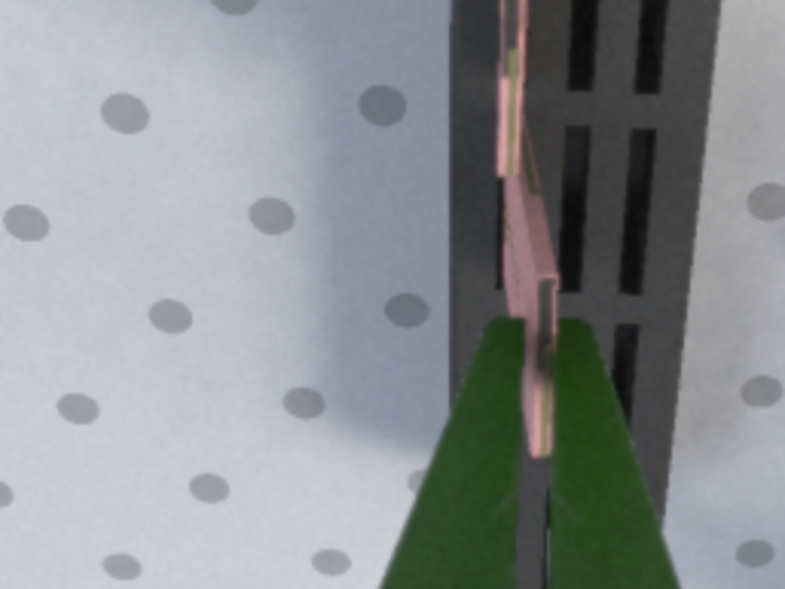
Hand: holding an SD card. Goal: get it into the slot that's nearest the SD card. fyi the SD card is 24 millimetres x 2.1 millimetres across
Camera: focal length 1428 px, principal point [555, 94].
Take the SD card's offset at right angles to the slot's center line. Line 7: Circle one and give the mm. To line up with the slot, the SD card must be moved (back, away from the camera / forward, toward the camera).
Back, away from the camera, 2.1 mm
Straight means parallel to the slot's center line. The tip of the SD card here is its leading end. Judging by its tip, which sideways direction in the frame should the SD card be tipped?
Right
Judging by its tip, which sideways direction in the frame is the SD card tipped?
Left
